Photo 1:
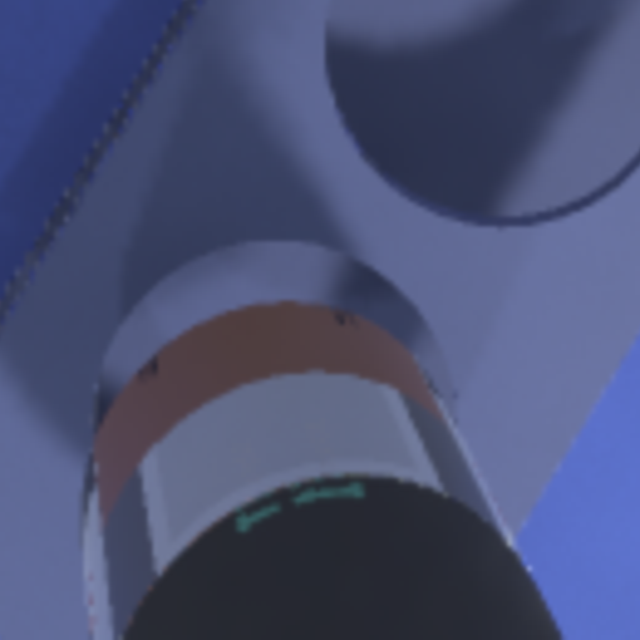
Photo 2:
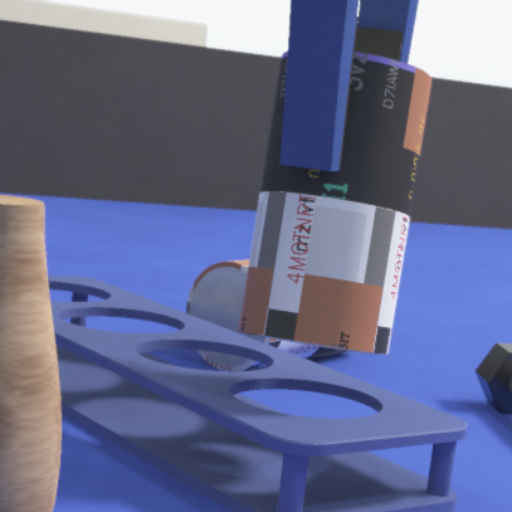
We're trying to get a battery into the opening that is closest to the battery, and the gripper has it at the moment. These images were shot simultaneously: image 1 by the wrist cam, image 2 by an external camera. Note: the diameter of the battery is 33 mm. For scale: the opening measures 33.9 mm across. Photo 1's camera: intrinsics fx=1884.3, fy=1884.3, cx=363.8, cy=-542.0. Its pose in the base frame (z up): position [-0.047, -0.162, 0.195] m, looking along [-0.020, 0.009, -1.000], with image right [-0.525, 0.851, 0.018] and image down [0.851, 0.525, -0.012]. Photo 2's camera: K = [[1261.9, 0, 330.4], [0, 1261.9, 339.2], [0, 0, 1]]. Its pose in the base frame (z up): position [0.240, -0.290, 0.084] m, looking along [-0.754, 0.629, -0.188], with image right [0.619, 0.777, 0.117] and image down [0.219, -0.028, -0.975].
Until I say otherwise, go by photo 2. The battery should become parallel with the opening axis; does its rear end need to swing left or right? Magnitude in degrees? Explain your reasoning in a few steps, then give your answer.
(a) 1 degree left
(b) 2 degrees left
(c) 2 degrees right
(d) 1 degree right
Tip at [312, 343]
50 mm back along its center line: [349, 116]
If it were straight, that would be at [339, 112]
The difference has a component of 9.8 px right
At about 4.68 px/mm, that's 9.8 / 4.68 = 2.1 mm
Its rear end leans asin(2.1 / 50) = 2° that way, so its tip points left
Answer: b

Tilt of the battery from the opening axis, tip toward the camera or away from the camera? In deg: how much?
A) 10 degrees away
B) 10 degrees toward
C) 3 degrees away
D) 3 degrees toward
B
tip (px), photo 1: [272, 492]
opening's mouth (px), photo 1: [274, 423]
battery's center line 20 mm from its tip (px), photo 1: [310, 625]
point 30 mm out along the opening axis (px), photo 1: [263, 617]
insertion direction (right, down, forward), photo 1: [-0.02, 0.01, 1.00]
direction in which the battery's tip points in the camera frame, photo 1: [-0.19, 0.03, 0.98]
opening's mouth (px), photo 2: [306, 397]
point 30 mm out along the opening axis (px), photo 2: [322, 262]
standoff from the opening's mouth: 12.0 mm
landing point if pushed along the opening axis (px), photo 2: [306, 397]
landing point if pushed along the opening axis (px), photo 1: [276, 423]
